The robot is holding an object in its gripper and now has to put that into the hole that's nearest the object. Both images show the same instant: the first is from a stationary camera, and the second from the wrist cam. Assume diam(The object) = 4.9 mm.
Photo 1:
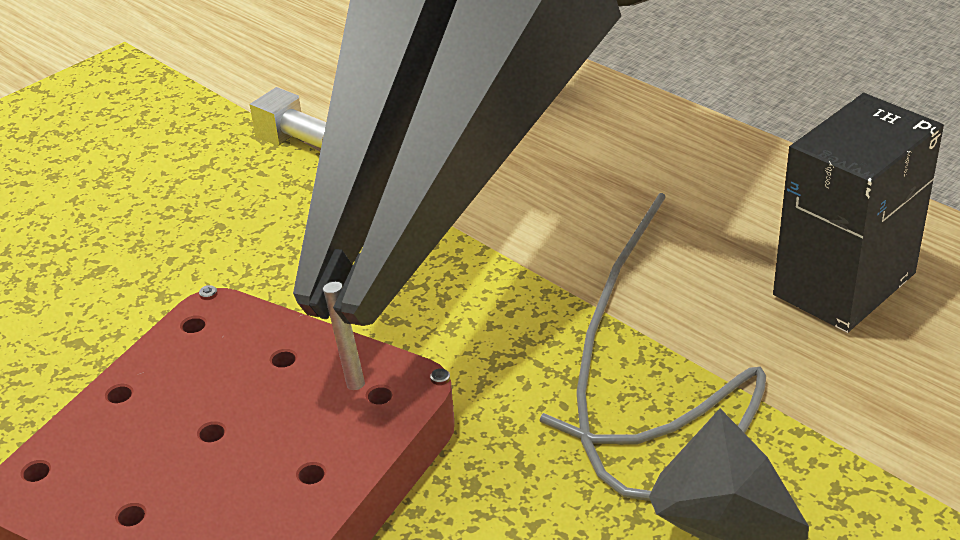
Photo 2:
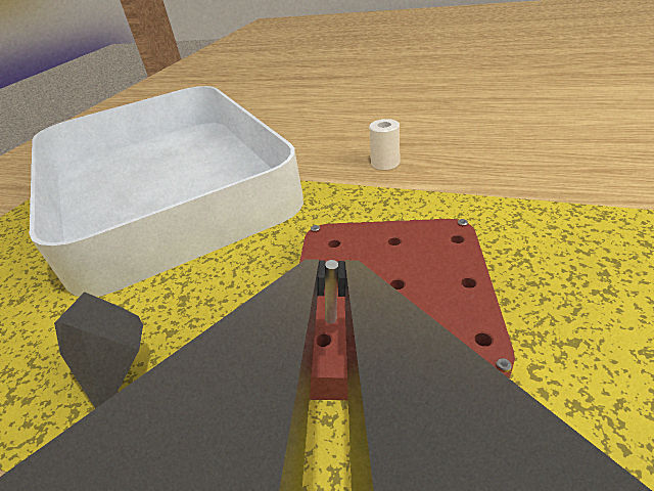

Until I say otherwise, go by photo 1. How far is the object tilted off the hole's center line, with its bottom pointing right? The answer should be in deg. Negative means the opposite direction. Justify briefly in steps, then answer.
Bottom at (355, 384)
30 mm back along its center line: (333, 292)
If it were straight, that would be at (343, 298)
The difference has a component of 8.9 px left
At about 3.95 px/mm, that's 8.9 / 3.95 = 2.3 mm
Its tail end leans asin(2.3 / 30) = 4° that way, so its bottom points right
=> 4
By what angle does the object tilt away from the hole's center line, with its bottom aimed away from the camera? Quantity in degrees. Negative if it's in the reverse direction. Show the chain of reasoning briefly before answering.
Bottom at (355, 384)
30 mm back along its center line: (333, 292)
If it were straight, that would be at (343, 298)
The difference has a component of 7.8 px away from the camera
At about 2.48 px/mm, that's 7.8 / 2.48 = 3.1 mm
Its tail end leans asin(3.1 / 30) = 6° that way, so its bottom points towards the camera
=> -6
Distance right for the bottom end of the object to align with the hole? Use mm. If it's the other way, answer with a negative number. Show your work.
Bottom at (355, 384), hole at (379, 394)
Gap along the axis ≈ 6.7 mm
Pushed straight in, it lands at (358, 402)
Its miss has a component of 22.3 px left
Scale that way ≈ 3.71 px/mm
Offset = 22.3 / 3.71 = 6.0 mm
=> 6.0
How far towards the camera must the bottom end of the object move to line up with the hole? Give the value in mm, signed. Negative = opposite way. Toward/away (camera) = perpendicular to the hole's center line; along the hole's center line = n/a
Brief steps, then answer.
Photo 1: bottom at (355, 384), hole at (379, 394)
Photo 2: bottom at (330, 319), hole at (323, 339)
Let g be the gap along the axis, d the offset away from photo 1's camera, and s the offset to the right in photo 1
s ≈ -6.0 mm
In photo 1 it looks 3.5 mm out along the axis: 0.73 g + 0.69 d + 0.01 s = 3.5
In photo 2 it looks 7.6 mm out along the axis: 0.63 g - 0.7 d - 0.33 s = 7.6
Solving: g = 6.7 mm, d = -2.0 mm
=> -2.0
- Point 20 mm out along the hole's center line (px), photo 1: (372, 339)
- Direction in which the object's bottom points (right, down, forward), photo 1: [0.14, 0.83, 0.55]
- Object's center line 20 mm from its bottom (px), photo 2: (331, 286)
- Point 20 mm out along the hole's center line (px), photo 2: (317, 306)
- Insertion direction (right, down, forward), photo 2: [0.11, 0.78, 0.62]
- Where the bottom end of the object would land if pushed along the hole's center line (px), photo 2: (332, 329)
